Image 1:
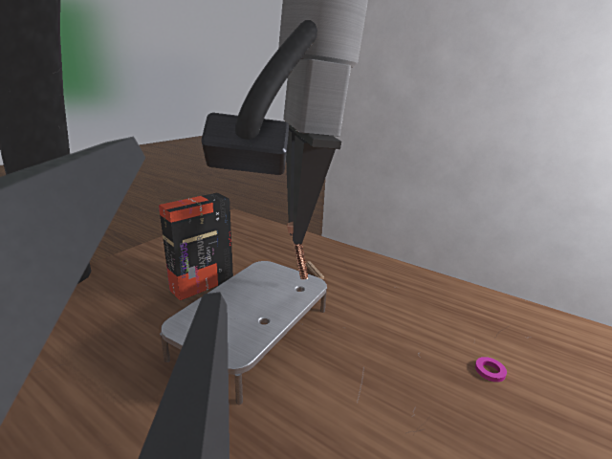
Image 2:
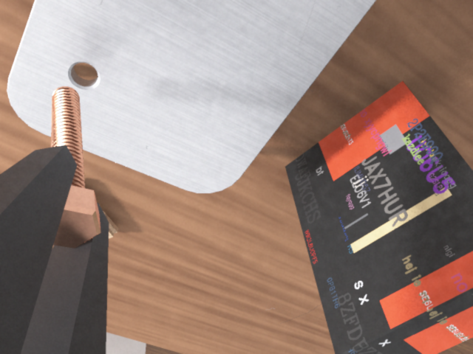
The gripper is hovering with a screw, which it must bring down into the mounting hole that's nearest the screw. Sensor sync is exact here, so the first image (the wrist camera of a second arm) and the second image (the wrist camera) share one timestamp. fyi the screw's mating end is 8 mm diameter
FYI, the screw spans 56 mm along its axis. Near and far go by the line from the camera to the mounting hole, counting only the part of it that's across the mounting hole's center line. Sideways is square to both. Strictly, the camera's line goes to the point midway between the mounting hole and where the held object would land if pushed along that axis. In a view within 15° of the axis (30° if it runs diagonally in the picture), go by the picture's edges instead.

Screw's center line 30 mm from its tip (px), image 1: (298, 249)
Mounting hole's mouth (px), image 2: (84, 75)
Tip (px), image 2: (65, 96)
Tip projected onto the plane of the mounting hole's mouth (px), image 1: (303, 288)

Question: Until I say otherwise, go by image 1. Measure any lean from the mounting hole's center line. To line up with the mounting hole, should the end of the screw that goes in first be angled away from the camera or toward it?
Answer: away

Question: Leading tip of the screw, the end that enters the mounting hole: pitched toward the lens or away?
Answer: Toward the lens
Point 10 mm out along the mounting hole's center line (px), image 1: (300, 279)
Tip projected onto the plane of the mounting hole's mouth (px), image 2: (73, 79)
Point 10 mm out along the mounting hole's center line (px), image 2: (78, 90)

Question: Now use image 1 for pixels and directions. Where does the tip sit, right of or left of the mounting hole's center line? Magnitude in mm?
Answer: Right, 4 mm

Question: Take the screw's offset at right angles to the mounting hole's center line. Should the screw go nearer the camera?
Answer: Yes
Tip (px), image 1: (304, 277)
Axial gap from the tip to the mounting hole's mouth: 12 mm

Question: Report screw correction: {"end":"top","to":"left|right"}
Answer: {"end":"top","to":"right"}

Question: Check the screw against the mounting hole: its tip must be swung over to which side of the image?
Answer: Left
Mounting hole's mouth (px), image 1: (300, 288)
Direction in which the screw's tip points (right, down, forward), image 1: [0.16, 0.92, 0.36]
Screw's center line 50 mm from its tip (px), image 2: (68, 211)

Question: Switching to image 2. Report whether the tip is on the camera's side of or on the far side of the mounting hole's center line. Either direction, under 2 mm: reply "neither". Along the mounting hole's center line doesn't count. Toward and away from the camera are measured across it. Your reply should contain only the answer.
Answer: Far side

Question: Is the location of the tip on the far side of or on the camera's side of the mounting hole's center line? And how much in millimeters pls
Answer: Far side, 3 mm
